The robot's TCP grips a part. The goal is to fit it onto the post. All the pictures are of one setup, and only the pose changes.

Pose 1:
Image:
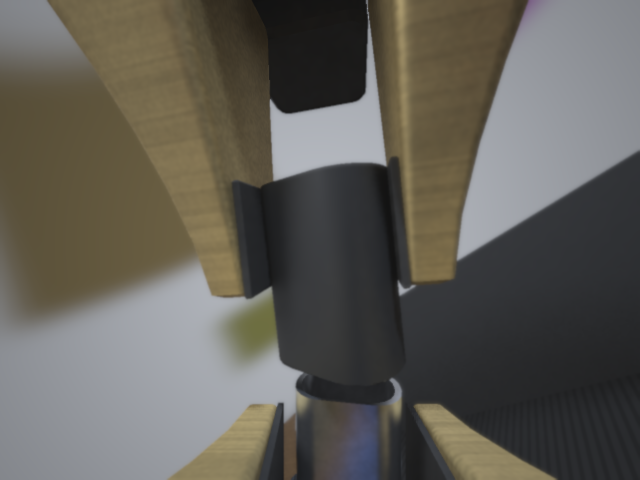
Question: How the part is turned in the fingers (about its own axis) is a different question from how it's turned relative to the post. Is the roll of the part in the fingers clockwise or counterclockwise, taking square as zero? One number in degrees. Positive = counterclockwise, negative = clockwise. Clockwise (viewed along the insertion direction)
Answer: -29

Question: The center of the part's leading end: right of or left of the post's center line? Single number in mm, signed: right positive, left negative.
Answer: -1.3

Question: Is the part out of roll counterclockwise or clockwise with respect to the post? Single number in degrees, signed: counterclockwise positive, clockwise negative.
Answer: -29
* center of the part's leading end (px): [338, 356]
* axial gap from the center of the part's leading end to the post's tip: 4.0 mm

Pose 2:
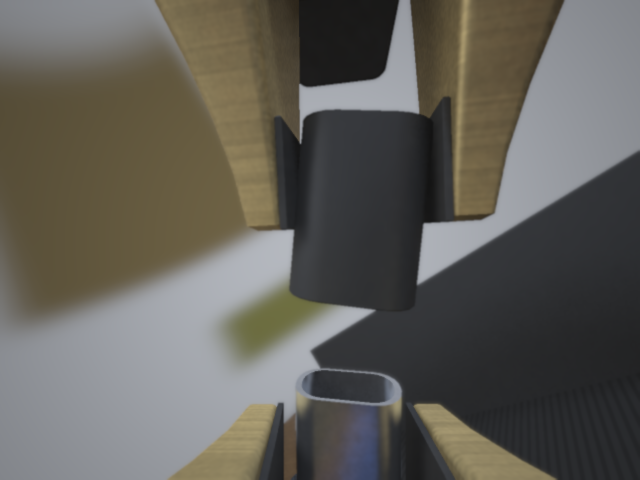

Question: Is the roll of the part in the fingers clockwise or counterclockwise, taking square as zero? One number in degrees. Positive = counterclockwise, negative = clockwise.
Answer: 0

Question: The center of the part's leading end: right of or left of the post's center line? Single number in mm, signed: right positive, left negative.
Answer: 0.5

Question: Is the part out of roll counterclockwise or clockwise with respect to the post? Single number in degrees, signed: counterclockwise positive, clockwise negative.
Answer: 1
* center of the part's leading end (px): [350, 296]
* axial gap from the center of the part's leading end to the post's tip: 13.1 mm
